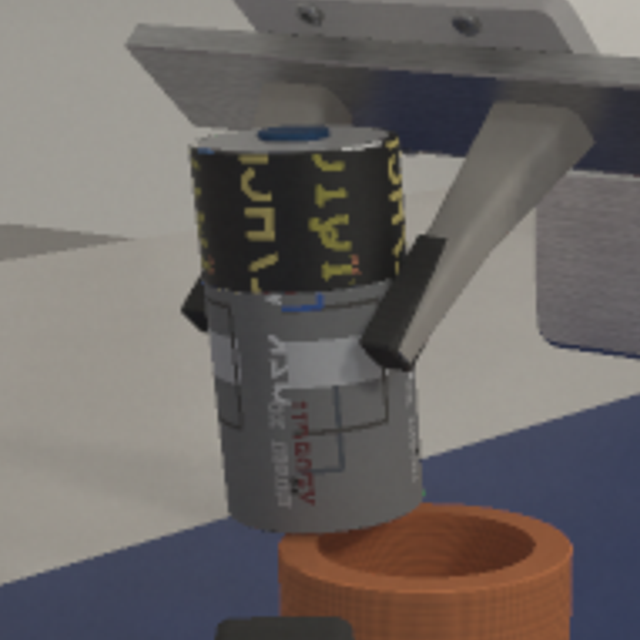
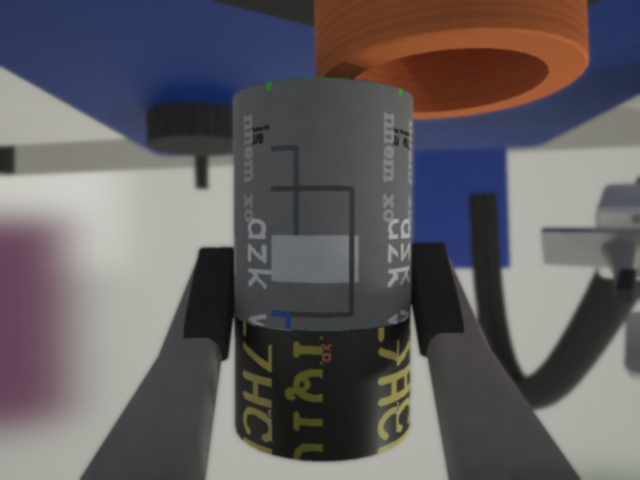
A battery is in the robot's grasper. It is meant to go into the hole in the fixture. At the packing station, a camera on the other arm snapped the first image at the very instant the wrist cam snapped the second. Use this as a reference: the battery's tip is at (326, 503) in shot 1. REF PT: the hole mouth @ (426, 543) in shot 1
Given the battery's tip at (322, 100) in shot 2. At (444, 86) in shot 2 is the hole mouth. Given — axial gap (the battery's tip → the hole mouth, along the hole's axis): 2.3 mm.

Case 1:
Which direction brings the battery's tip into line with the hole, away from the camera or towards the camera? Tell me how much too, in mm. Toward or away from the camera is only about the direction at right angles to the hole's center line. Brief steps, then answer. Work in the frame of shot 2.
Shot 2: leading end at (322, 100), hole at (444, 86)
Shot 1: leading end at (326, 503), hole at (426, 543)
Let g be the gap along the axis, d the offset away from shot 2's camera, and s the offset to the right in shot 2
s ≈ -22.5 mm
In shot 2 it looks 0.4 mm out along the axis: 0.95 g + 0.3 d + 0.03 s = 0.4
In shot 1 it looks -16.9 mm across the axis (right is positive): -0.55 d + 0.84 s = -16.9
Solving: g = 2.3 mm, d = -3.6 mm
=> away, 3.6 mm
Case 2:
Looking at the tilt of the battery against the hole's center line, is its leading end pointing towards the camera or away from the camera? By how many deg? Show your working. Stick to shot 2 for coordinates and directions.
If it were straight, the battery would be seen about 73° from end-on
It's seen about 77° from end-on
Its tail end leans 77 - 73 = 4° away from the camera, so its leading end points towards the camera
=> towards, 4°
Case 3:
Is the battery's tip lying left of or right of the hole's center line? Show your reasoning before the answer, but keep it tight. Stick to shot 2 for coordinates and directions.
Leading end at (322, 100), hole at (444, 86)
Gap along the axis ≈ 2.3 mm
Pushed straight in, it lands at (322, 87)
Its miss has a component of 121.8 px left
Scale that way ≈ 5.41 px/mm
Offset = 121.8 / 5.41 = 22.5 mm
=> left
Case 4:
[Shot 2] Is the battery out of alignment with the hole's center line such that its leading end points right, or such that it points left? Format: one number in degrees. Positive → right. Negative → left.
2
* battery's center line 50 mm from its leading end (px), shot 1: (300, 208)
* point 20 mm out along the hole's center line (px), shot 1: (426, 424)
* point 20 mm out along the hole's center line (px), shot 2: (447, 192)
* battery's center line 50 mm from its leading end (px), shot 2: (322, 366)
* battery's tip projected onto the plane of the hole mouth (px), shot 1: (326, 516)
